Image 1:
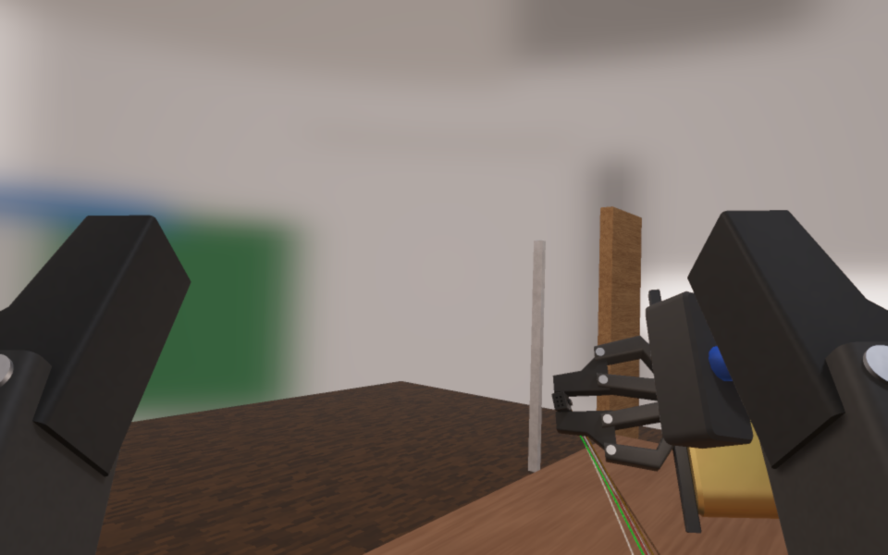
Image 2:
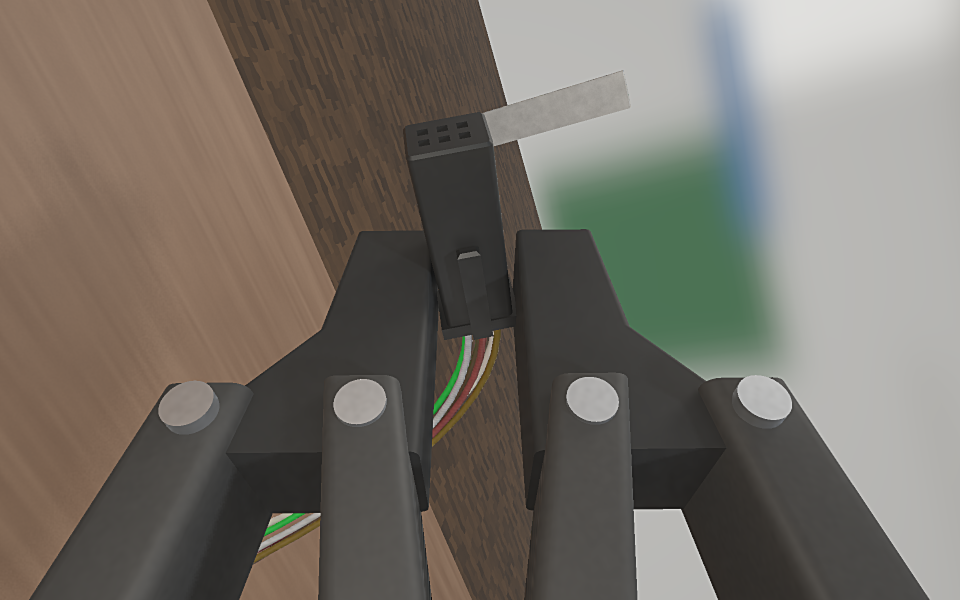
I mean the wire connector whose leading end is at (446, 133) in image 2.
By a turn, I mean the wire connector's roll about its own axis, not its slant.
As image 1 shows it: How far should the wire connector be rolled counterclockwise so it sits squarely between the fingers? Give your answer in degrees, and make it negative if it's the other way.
-8

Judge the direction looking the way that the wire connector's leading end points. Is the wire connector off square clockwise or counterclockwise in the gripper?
Clockwise

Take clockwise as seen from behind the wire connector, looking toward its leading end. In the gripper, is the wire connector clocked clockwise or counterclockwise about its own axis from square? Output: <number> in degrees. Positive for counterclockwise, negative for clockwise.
-8
